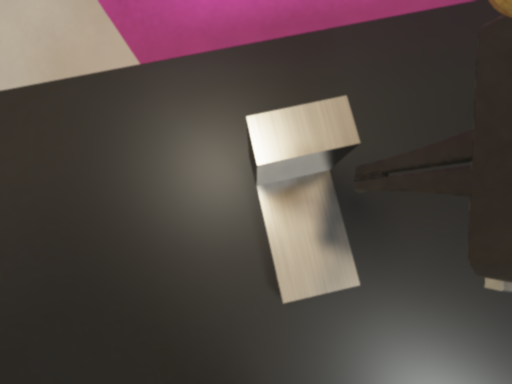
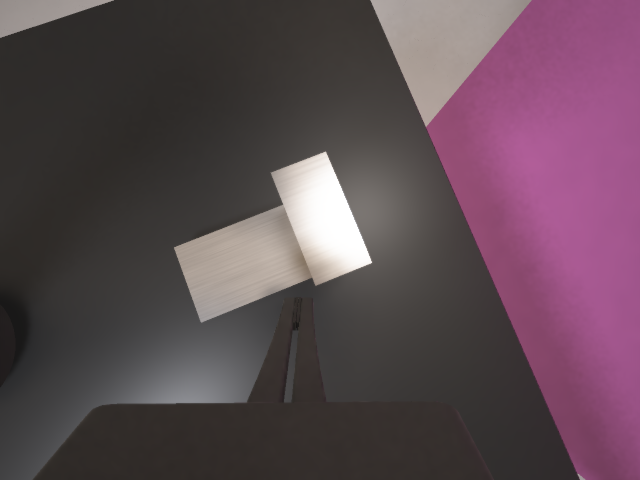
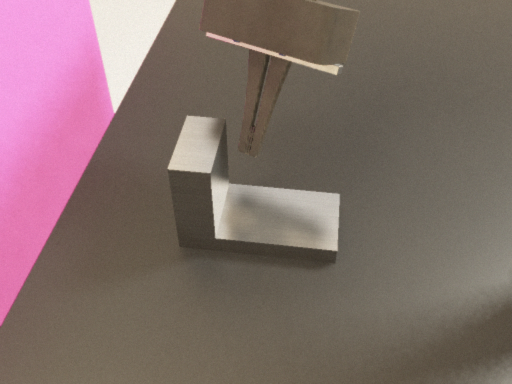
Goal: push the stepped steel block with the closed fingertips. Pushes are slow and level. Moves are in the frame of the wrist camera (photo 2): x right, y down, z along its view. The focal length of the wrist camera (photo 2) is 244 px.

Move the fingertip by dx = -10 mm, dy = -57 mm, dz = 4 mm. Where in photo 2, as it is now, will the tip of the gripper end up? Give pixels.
(283, 204)

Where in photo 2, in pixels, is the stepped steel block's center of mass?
(290, 241)

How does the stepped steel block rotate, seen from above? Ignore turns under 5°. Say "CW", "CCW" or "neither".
neither

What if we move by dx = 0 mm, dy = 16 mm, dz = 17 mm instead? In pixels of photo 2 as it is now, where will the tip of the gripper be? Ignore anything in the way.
(301, 319)

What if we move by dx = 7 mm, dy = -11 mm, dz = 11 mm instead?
(311, 278)
